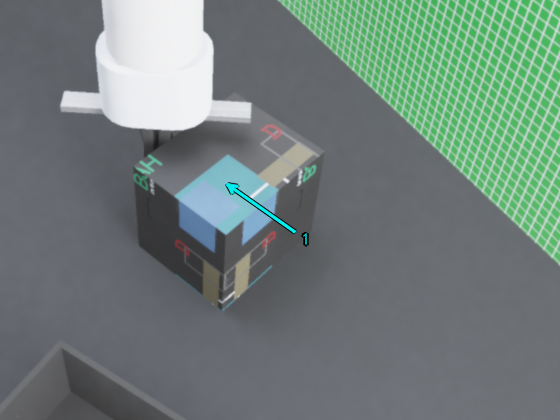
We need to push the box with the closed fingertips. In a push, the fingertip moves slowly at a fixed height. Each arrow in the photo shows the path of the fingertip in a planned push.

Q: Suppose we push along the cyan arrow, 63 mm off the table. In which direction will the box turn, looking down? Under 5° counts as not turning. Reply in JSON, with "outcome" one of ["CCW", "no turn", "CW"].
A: {"outcome": "no turn"}
